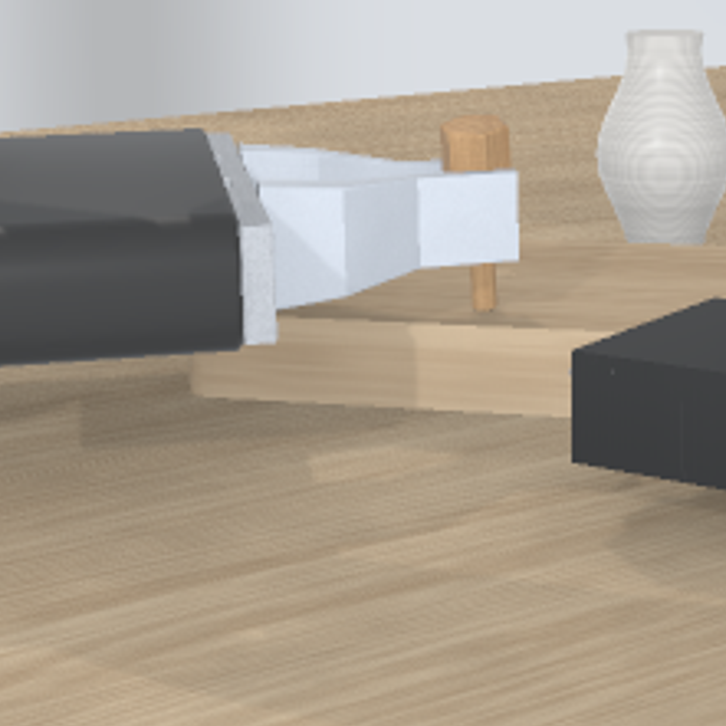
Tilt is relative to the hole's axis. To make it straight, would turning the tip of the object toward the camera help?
Yes

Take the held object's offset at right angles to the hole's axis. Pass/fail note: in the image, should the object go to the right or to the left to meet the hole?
To the right

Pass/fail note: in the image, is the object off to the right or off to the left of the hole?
Off to the left

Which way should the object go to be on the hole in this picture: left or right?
right

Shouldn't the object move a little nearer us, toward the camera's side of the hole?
No

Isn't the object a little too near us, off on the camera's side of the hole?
Yes

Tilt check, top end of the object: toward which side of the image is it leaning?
Left

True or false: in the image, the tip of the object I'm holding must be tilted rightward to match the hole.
False

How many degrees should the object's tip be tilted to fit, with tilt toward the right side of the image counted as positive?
-2°
